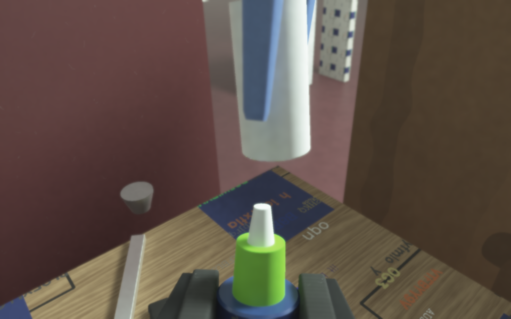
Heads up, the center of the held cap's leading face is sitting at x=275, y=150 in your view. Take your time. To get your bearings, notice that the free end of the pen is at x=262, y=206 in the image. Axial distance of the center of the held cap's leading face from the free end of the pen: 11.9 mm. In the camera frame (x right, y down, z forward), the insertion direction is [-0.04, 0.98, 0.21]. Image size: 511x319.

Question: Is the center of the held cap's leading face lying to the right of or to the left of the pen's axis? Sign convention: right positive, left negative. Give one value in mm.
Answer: 3

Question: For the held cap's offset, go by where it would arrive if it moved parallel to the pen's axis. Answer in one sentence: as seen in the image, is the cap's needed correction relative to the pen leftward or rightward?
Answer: Its needed correction is leftward.

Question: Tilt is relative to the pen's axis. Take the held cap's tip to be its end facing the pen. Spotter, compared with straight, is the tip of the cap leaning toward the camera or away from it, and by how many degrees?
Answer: Away from the camera, 8°

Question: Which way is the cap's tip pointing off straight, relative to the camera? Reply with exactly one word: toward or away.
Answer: away

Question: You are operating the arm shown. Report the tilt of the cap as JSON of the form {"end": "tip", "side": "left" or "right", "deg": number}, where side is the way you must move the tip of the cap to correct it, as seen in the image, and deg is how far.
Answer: {"end": "tip", "side": "left", "deg": 6}

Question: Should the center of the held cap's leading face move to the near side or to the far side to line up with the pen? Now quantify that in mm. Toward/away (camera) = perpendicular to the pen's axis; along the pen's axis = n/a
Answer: near side, 10 mm
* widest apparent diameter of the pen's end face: 17 px
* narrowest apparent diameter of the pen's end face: 5 px
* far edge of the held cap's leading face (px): x=275, y=139
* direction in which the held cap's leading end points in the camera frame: [0.07, 0.94, 0.34]
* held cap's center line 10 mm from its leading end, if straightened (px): x=277, y=110
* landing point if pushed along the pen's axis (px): x=273, y=194
